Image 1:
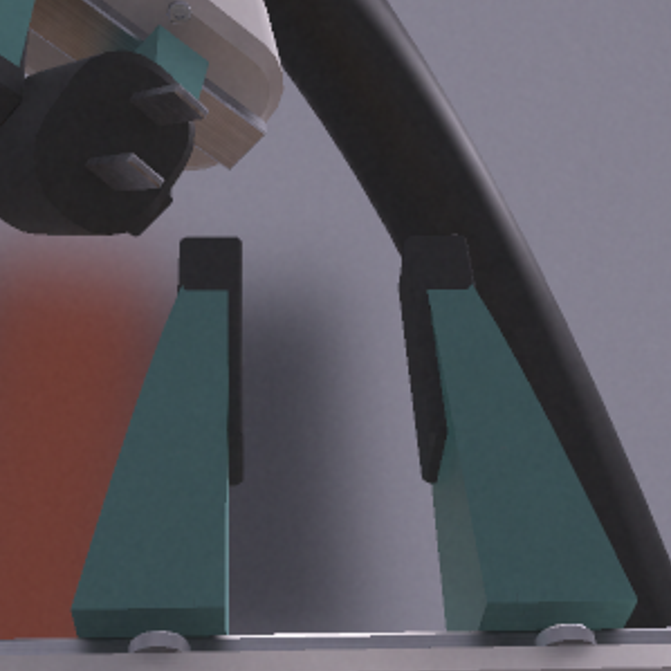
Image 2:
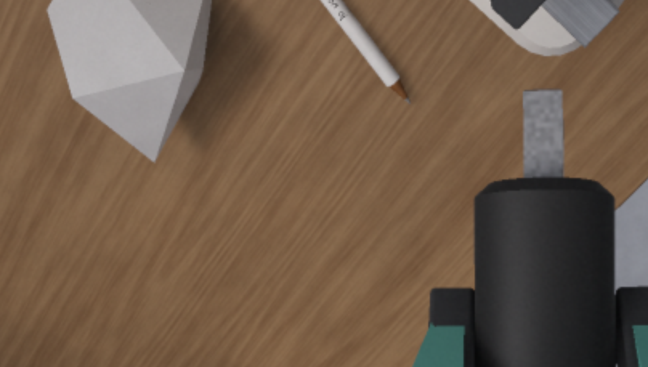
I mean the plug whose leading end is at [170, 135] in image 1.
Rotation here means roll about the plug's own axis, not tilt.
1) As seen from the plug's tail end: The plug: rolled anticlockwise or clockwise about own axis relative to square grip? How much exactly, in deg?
Anticlockwise, 6°

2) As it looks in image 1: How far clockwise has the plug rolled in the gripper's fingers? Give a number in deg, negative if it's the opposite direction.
6
